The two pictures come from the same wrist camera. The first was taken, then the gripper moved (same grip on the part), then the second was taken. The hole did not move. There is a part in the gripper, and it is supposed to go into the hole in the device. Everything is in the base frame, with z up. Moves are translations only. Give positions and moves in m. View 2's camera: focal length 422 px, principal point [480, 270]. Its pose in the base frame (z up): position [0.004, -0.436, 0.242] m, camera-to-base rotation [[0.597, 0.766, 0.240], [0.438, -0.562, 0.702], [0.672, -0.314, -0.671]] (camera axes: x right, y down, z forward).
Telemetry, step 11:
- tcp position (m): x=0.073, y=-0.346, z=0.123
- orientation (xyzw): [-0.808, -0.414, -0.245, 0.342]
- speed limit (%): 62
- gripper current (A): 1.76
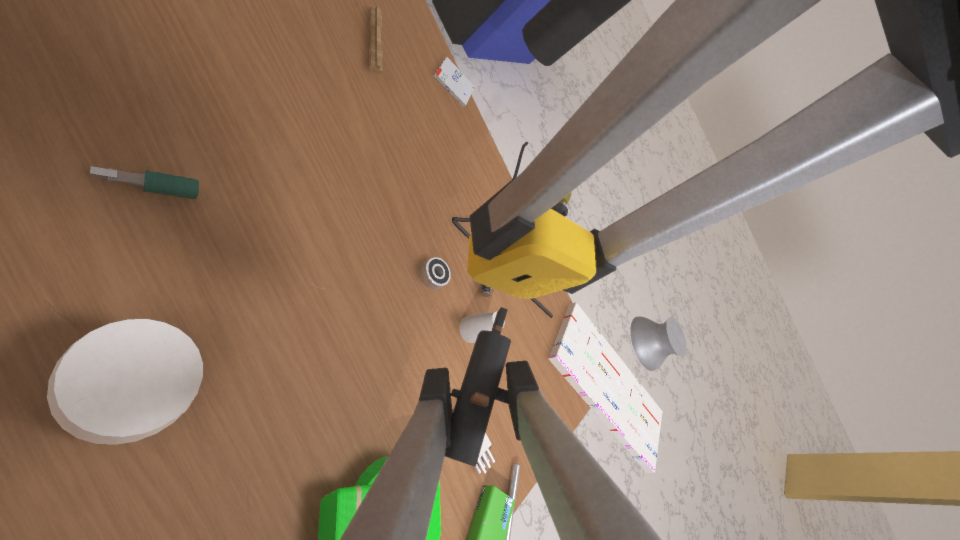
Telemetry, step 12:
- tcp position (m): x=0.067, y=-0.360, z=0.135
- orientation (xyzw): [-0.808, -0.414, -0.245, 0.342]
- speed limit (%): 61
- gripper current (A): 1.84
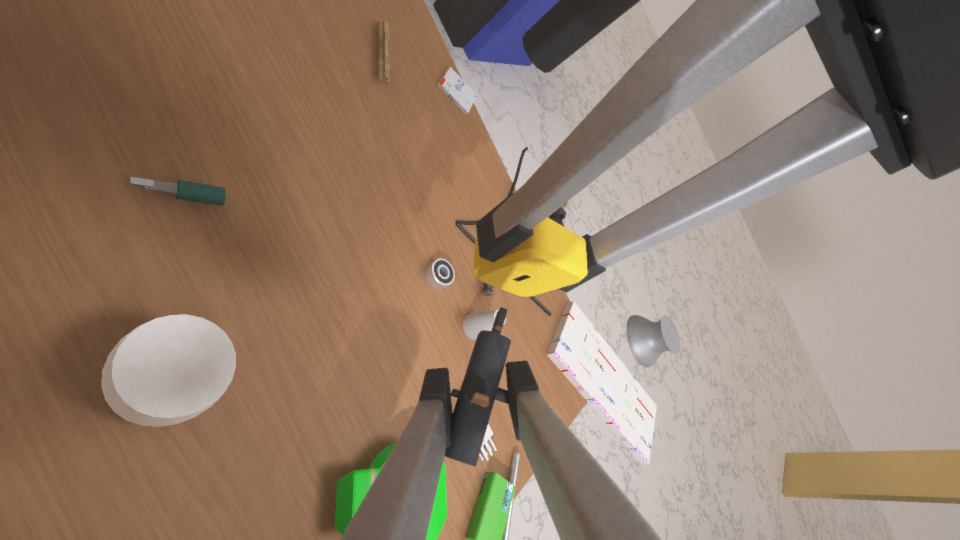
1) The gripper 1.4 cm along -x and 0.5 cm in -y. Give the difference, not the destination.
x=-0.014, y=-0.005, z=0.000
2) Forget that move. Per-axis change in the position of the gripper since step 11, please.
x=-0.006, y=-0.014, z=0.012
